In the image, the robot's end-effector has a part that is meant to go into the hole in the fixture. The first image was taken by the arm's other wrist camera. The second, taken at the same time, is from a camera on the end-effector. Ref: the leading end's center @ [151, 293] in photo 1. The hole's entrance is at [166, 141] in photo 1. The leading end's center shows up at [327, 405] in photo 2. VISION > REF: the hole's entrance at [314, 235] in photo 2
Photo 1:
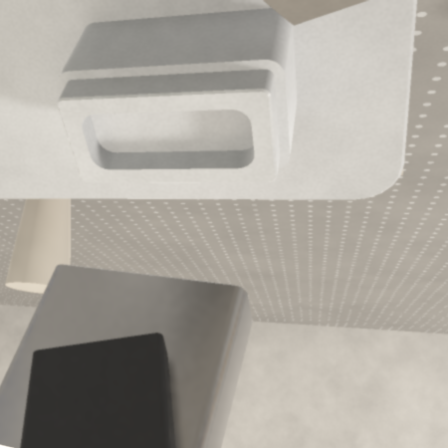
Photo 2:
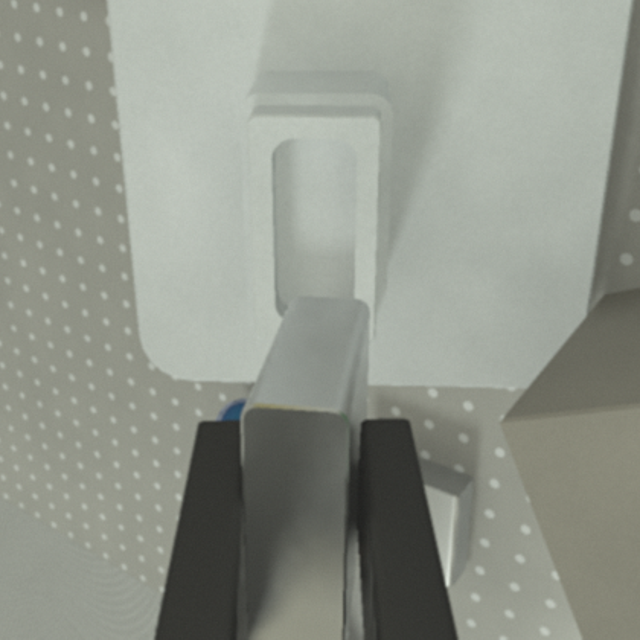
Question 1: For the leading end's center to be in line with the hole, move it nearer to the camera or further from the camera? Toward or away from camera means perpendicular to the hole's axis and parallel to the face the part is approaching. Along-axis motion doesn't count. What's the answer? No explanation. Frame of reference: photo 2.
nearer
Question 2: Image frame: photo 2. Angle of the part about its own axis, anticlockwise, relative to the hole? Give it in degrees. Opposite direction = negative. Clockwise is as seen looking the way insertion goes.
0
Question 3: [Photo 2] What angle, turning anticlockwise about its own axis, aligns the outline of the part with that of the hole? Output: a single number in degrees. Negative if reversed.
0
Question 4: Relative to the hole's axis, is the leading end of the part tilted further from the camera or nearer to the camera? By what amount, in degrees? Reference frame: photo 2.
further, 5°
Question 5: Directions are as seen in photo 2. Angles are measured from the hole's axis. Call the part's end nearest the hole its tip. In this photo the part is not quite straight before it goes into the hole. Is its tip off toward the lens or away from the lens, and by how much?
Away from the lens, 5°
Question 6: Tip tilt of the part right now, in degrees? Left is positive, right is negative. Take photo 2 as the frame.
-5°
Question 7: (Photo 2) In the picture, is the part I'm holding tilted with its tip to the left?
No
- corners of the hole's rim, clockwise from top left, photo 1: [77, 115], [249, 108], [255, 168], [94, 169]
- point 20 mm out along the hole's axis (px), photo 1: [144, 209]
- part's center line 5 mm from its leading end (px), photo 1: [142, 320]
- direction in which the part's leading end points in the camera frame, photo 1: [0.31, -0.76, 0.57]
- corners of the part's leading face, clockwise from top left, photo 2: [288, 294], [370, 298], [364, 507], [289, 501]
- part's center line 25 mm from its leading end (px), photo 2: [301, 515]
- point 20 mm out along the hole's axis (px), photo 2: [308, 284]
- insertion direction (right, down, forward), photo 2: [0.05, -0.41, 0.91]
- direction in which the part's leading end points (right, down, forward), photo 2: [0.13, -0.32, 0.94]
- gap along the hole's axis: 42.6 mm
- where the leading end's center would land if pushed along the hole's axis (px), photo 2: [335, 272]
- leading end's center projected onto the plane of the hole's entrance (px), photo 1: [198, 125]
